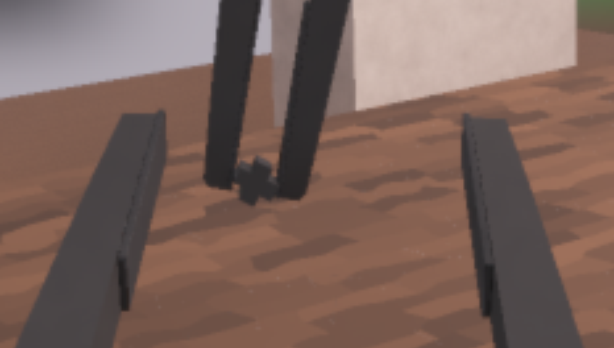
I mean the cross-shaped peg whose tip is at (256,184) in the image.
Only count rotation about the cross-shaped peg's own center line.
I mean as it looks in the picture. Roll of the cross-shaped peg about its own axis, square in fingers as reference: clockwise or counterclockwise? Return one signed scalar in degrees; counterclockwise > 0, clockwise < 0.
-18

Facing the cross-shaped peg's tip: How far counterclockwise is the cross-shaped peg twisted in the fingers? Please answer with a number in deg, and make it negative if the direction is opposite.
-18

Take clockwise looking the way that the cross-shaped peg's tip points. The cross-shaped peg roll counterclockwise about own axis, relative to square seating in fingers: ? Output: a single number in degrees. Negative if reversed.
18

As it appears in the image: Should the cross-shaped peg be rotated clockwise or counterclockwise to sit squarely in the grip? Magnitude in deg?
counterclockwise, 18°
